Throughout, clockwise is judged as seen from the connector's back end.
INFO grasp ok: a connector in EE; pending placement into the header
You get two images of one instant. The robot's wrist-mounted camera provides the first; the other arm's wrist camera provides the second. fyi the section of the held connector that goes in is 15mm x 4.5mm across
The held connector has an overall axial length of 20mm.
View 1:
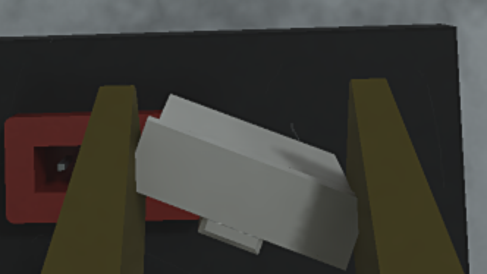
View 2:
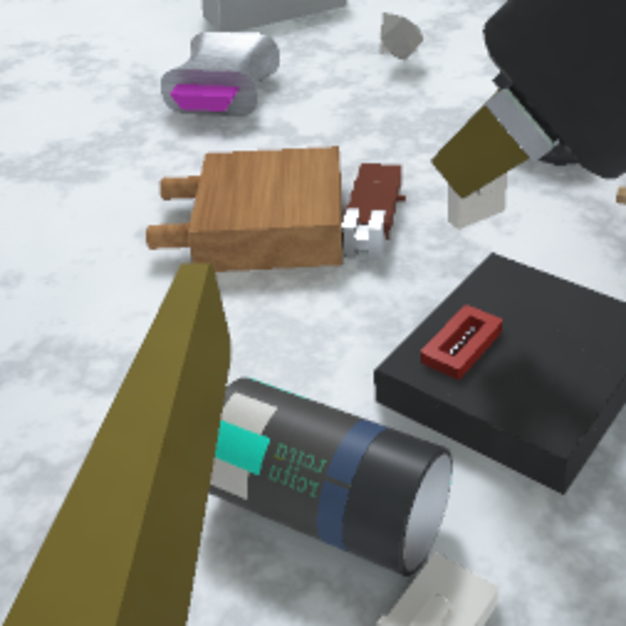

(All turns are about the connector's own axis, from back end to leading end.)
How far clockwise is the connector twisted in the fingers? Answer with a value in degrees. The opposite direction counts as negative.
22
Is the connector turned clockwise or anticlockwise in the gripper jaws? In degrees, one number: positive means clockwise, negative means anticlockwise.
22
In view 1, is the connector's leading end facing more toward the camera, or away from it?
away
